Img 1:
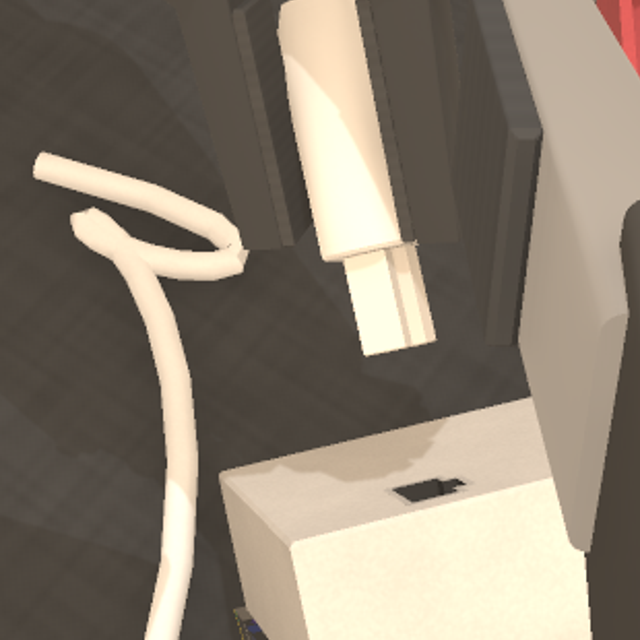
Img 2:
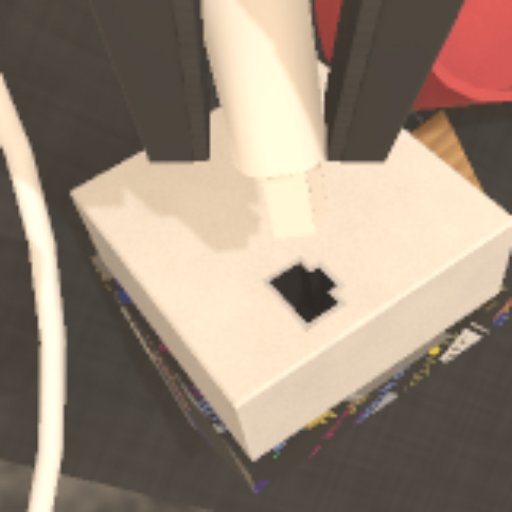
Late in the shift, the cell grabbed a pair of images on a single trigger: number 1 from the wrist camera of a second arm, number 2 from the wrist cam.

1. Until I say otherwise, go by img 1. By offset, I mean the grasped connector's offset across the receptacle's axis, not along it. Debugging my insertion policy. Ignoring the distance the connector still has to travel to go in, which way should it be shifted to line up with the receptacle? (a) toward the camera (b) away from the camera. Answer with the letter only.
a
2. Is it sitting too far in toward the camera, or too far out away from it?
Too far out away from it
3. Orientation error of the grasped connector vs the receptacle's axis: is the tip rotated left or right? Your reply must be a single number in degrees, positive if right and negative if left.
0.6
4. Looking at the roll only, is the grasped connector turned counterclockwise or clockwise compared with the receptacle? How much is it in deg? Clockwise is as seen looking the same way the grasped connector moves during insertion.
32.1 degrees clockwise
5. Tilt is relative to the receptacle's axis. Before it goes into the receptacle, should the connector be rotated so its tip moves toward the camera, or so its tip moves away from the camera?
It should be rotated so its tip moves away from the camera.
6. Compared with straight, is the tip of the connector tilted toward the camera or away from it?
The tip is tilted 7.3° toward the camera.
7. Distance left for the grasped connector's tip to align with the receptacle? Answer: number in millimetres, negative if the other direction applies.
0
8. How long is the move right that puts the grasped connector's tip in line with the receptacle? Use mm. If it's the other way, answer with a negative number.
0
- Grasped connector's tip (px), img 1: (397, 349)
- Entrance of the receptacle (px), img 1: (424, 490)
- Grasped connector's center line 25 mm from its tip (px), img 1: (361, 187)
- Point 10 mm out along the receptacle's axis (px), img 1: (410, 425)
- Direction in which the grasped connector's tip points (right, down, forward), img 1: [0.21, 0.97, -0.12]
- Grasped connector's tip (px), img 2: (293, 213)
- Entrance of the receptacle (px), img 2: (303, 292)
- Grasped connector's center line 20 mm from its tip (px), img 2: (275, 114)
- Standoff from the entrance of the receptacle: 21 mm
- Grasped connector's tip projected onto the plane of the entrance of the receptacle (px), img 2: (302, 286)
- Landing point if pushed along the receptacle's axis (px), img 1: (426, 488)
